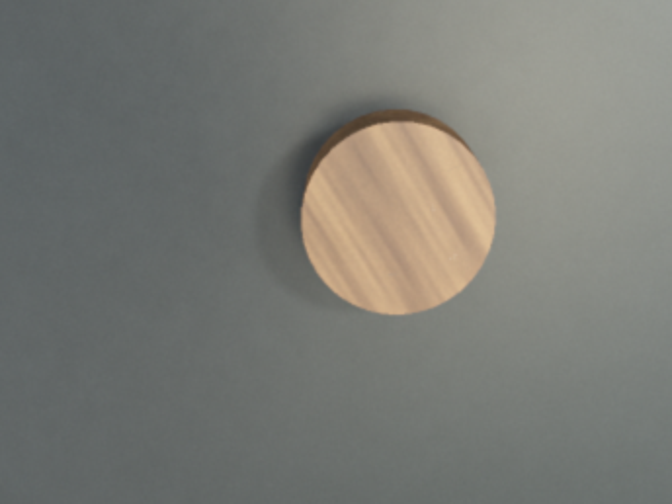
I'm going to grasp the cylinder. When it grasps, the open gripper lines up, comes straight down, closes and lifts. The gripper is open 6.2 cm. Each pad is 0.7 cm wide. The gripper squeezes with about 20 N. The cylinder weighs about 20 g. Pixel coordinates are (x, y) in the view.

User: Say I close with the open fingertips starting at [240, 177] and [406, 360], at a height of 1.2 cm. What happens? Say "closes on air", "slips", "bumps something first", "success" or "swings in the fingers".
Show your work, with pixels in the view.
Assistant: Way in: clear.
The fingers overlap it by 0.9 cm from their tips.
They meet a corner or a slope.
That's too steep for friction to hold.
Answer: slips
